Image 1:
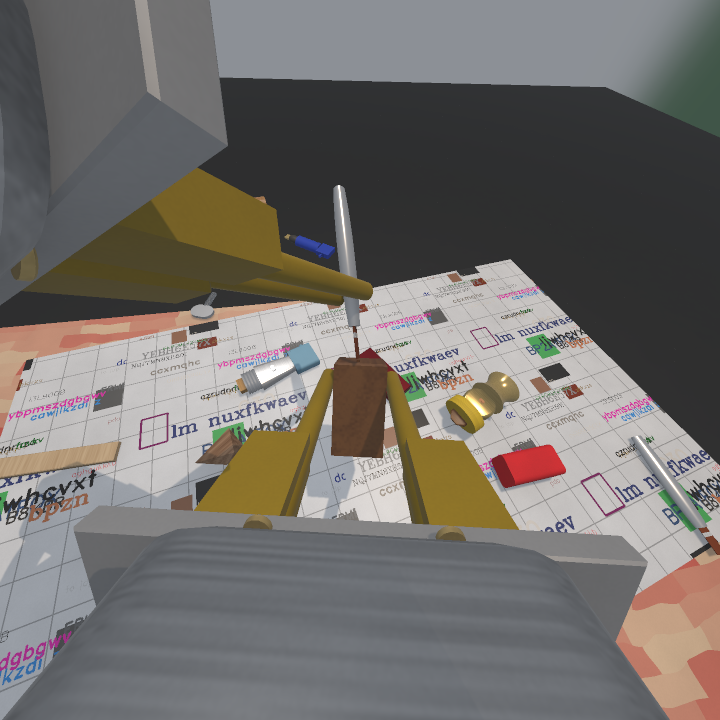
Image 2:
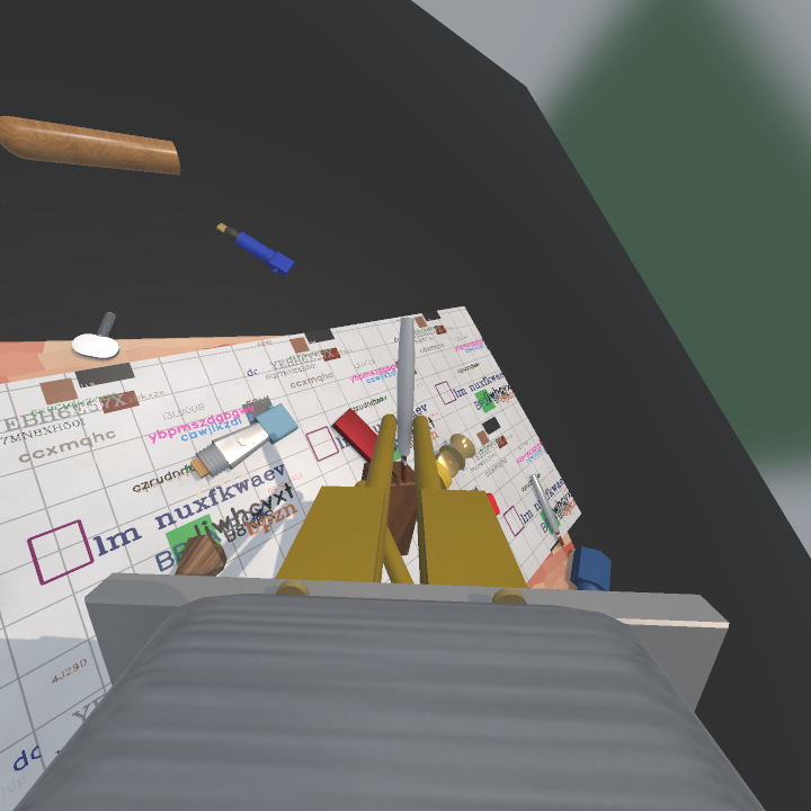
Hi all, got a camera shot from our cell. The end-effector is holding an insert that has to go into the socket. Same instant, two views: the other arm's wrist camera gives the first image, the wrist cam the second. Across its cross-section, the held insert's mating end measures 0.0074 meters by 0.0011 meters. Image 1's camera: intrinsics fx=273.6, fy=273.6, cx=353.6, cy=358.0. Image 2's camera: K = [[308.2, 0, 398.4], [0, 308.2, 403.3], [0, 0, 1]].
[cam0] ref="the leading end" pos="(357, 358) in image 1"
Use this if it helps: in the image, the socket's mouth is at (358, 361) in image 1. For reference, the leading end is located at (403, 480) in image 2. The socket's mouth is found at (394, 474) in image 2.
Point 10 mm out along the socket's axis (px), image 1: (358, 343)
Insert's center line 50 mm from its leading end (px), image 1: (347, 265)
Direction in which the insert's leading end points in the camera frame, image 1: [0.11, 0.99, 0.04]
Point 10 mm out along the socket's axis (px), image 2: (397, 459)
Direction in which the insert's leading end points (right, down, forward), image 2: [-0.02, 0.96, 0.27]
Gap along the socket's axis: 2.9 mm
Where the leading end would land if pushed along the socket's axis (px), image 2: (402, 485)
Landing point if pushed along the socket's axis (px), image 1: (357, 363)
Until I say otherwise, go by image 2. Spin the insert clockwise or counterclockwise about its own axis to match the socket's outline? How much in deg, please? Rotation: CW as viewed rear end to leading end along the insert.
Hard to tell from this view: probably between 20 degrees clockwise and 14 degrees counterclockwise. A closer look or another angle would help.
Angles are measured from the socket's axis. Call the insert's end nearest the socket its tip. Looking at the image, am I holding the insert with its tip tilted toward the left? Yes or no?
No
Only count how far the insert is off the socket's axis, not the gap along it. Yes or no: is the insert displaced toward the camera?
Yes
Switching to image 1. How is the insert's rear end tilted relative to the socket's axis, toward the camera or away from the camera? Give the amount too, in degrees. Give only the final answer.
Away, 4 degrees
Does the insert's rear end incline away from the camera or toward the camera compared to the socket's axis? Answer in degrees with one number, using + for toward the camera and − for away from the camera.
-4
